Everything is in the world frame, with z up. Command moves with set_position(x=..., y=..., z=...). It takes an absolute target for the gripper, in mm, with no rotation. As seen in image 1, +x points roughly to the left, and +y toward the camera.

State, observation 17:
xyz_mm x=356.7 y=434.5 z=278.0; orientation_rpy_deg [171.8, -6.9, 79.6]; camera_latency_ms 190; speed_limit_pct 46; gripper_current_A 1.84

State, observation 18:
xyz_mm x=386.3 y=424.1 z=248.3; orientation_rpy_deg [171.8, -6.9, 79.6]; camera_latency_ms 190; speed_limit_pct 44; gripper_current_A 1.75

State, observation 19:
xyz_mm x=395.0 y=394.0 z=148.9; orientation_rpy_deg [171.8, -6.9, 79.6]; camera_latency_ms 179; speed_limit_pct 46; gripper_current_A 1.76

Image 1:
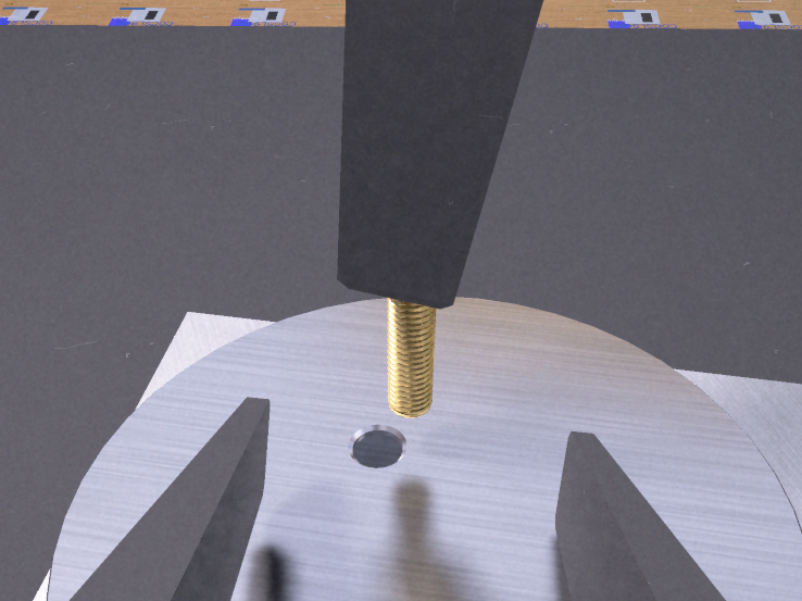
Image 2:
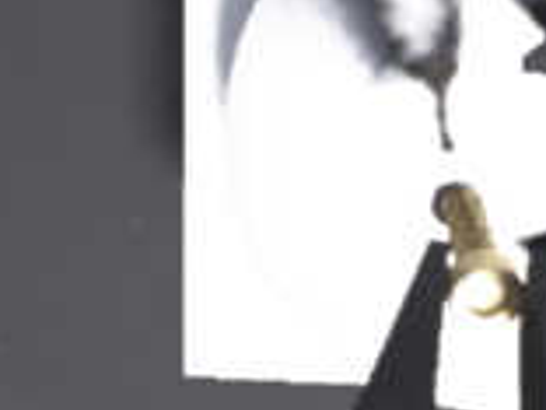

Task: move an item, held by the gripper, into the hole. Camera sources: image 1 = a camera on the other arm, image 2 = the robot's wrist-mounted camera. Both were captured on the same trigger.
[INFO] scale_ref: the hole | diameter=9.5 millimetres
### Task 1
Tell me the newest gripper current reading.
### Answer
1.76 A
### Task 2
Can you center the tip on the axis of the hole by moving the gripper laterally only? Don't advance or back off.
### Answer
set_position(x=401.2, y=393.1, z=148.9)
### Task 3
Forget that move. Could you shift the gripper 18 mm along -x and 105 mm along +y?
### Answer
set_position(x=377.0, y=499.0, z=148.9)
